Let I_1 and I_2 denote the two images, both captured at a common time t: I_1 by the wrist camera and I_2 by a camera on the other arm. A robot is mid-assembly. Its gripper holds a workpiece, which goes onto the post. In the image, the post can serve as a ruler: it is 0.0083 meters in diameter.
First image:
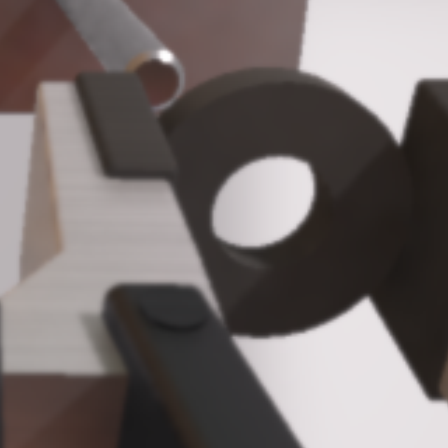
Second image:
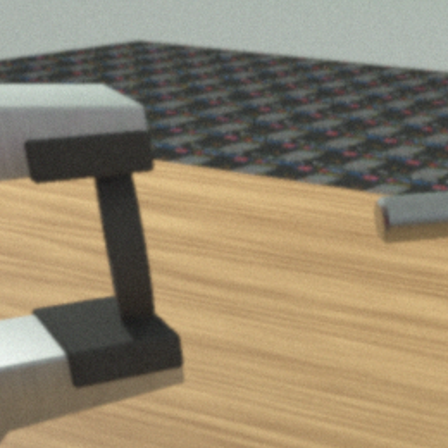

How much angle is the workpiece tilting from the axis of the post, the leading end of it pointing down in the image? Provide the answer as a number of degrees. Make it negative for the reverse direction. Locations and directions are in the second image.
0
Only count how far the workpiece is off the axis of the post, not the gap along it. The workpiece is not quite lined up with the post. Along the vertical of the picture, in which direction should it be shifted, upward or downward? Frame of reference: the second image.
Downward
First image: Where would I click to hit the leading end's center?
(255, 193)
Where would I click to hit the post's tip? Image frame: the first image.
(154, 82)
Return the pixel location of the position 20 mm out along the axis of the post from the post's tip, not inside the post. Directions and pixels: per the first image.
(195, 132)
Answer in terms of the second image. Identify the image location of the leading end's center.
(140, 237)
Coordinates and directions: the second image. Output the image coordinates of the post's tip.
(379, 221)
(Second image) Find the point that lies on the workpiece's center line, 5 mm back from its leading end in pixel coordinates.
(108, 240)
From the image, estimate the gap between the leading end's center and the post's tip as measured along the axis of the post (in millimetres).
39.9 mm
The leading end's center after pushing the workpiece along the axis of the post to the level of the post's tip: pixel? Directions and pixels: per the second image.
(378, 216)
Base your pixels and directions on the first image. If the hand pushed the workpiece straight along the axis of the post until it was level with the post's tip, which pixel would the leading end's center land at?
(159, 80)
